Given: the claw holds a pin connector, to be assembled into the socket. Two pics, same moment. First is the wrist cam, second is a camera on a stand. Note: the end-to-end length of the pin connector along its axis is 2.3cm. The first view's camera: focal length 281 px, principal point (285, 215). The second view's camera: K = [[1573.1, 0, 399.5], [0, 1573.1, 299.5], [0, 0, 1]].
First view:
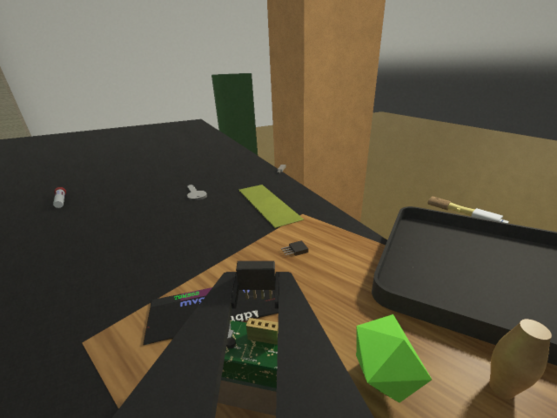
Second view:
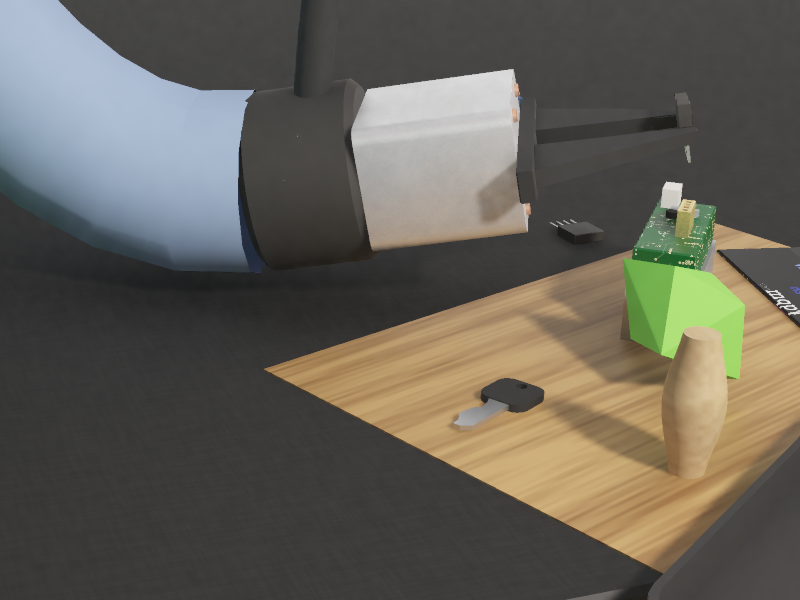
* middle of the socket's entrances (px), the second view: (686, 205)
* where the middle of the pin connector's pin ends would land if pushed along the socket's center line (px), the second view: (682, 205)
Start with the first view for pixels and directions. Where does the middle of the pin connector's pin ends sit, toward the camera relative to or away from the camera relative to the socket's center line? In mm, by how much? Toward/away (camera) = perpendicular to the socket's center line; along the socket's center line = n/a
1 mm toward
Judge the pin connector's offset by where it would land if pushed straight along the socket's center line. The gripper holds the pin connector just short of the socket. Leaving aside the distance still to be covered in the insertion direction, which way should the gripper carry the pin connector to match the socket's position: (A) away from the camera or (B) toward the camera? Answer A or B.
A
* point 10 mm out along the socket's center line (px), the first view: (261, 309)
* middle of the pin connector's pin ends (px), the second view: (687, 157)
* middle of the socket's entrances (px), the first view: (262, 324)
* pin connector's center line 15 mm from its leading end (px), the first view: (256, 276)
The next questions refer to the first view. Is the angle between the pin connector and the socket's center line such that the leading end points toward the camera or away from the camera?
away
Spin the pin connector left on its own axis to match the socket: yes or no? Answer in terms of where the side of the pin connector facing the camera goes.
yes
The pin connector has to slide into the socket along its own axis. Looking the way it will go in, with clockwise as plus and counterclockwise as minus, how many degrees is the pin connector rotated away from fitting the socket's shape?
-13°
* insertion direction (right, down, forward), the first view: [0.03, 0.88, 0.47]
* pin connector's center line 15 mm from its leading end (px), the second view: (684, 118)
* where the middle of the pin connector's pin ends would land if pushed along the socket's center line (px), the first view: (261, 326)
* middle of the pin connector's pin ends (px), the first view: (259, 298)
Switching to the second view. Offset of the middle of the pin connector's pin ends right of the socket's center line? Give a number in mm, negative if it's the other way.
-2
